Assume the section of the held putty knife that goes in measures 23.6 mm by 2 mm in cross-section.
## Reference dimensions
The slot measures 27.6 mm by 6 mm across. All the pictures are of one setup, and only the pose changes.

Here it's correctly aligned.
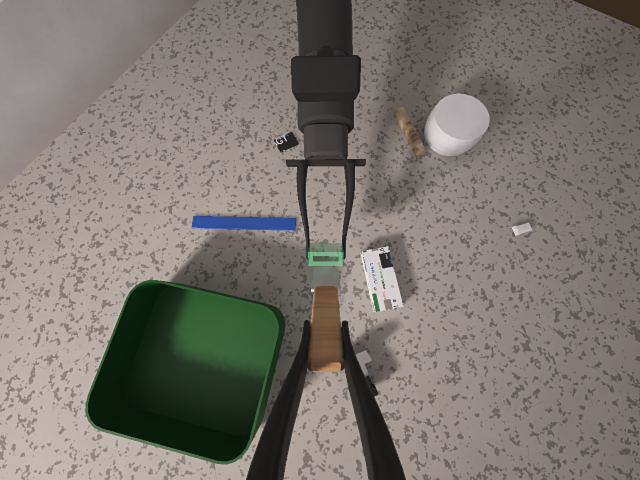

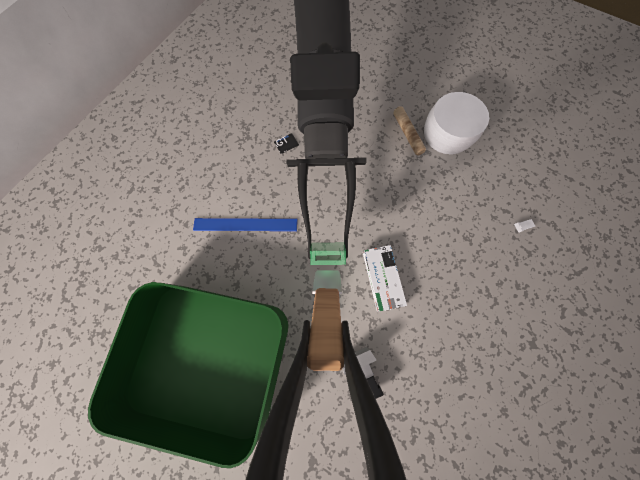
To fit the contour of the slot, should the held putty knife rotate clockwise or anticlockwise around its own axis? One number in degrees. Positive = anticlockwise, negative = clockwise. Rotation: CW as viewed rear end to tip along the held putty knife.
+1
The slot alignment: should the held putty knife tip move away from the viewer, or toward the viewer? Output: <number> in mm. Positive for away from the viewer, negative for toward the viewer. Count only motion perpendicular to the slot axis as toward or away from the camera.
-5.6
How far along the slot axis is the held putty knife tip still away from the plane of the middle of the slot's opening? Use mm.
Hard to tell from this far: probably 11 to 39 mm. A closer look would settle it.

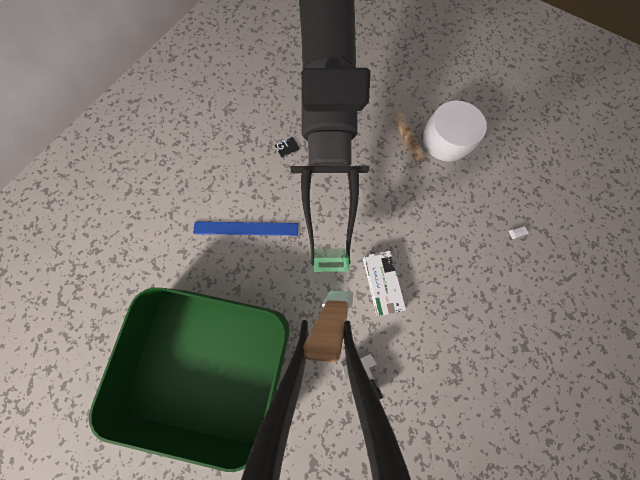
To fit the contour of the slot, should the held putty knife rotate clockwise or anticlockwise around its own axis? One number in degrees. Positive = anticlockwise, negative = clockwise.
0
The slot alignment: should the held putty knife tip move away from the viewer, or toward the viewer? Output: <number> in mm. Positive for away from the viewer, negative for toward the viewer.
-18.2
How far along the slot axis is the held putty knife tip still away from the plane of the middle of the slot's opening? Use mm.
Hard to tell from this far: probably 17 to 46 mm. A closer look would settle it.

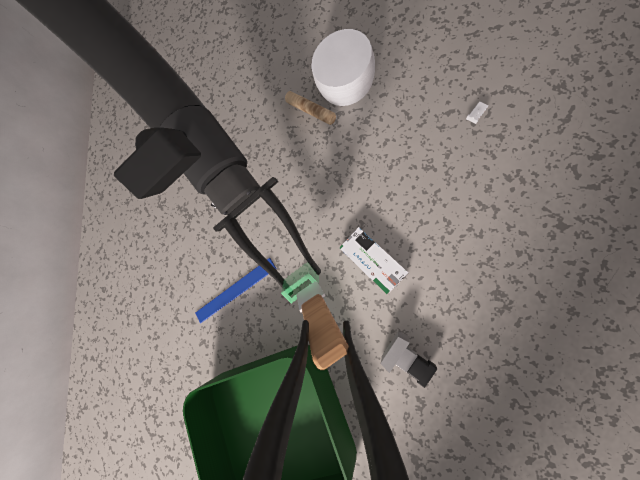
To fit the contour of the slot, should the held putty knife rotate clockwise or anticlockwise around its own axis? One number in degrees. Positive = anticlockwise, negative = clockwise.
+7
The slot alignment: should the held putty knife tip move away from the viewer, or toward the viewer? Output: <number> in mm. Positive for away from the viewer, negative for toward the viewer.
+7.3
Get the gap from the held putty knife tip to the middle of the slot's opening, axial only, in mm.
9.5

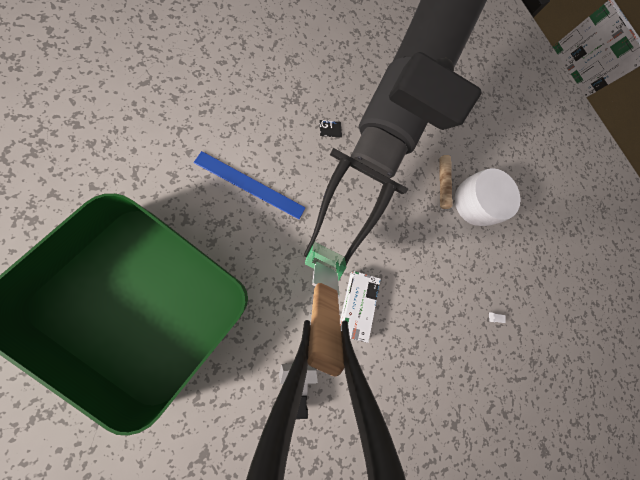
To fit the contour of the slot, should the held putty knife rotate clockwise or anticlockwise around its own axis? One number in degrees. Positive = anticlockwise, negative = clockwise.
0
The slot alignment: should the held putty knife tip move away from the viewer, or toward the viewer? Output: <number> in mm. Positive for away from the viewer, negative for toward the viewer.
-0.7
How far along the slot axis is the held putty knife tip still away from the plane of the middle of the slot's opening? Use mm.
Hard to tell from this far: probably 0 to 15 mm. A closer look would settle it.

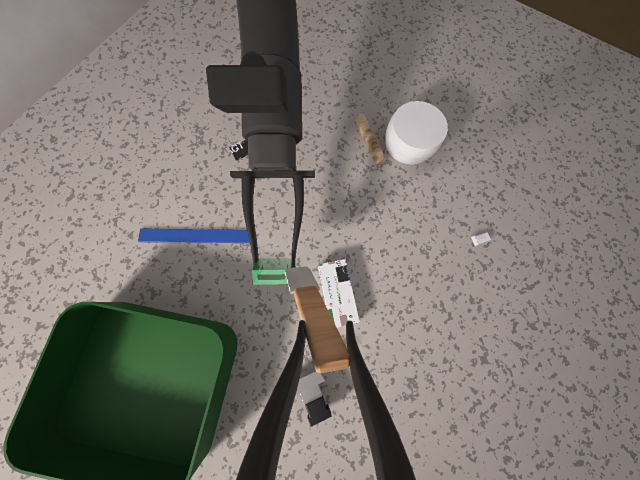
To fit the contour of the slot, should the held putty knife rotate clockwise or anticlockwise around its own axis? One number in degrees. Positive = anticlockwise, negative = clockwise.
0
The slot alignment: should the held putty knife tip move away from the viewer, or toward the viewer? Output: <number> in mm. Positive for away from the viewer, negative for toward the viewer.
+20.0
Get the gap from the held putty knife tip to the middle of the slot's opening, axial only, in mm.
7.7

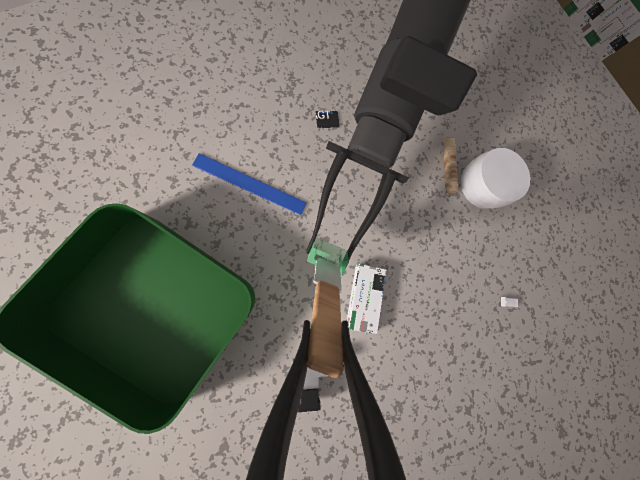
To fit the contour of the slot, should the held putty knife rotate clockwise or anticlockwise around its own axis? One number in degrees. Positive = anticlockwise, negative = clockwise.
0
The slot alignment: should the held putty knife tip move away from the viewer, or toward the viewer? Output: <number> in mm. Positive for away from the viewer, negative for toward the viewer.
+0.2
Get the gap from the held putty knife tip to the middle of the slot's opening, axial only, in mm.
0.5

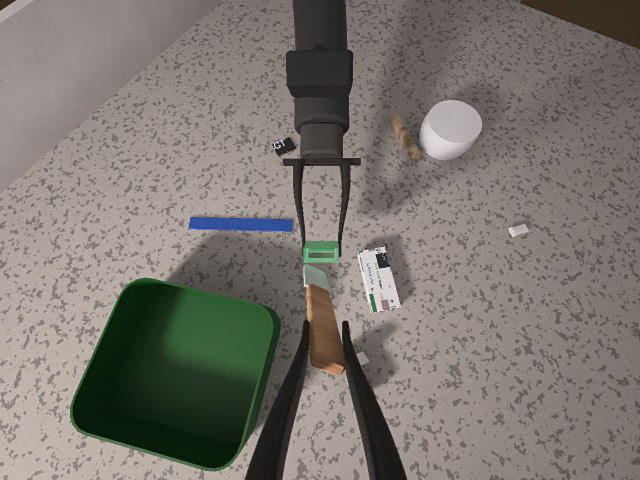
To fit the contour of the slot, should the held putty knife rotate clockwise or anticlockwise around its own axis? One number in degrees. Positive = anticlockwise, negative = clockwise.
+28
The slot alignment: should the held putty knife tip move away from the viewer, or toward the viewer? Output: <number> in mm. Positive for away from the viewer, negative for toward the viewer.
-7.2
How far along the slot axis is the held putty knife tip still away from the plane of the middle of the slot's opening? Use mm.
Hard to tell from this far: probably 11 to 39 mm. A closer look would settle it.
